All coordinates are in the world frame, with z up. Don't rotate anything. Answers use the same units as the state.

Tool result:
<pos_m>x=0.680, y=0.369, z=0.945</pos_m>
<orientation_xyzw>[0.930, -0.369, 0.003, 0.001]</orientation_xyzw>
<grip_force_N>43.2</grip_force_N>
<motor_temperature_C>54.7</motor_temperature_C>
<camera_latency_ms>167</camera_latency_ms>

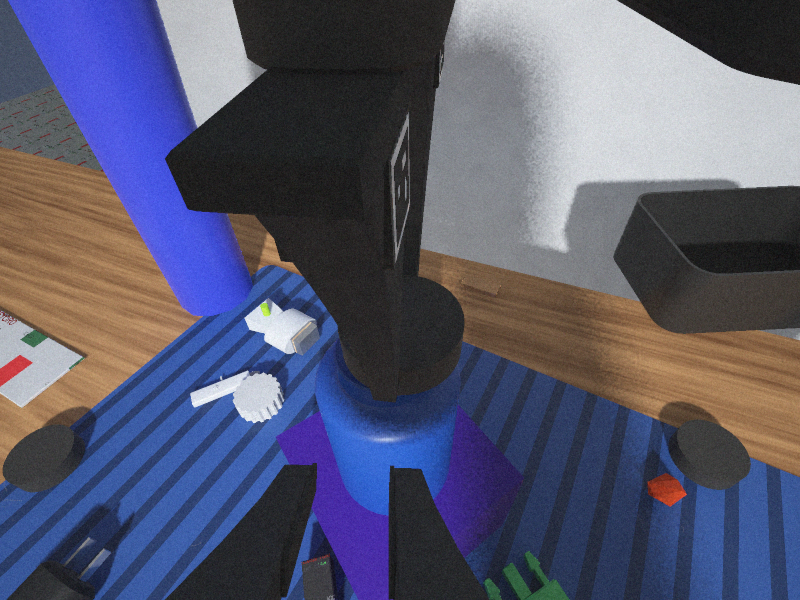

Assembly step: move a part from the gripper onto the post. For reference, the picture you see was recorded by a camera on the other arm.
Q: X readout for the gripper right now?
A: 0.680
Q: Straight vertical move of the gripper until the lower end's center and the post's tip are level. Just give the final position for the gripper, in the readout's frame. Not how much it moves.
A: x=0.680, y=0.369, z=0.943
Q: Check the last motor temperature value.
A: 54.7 C
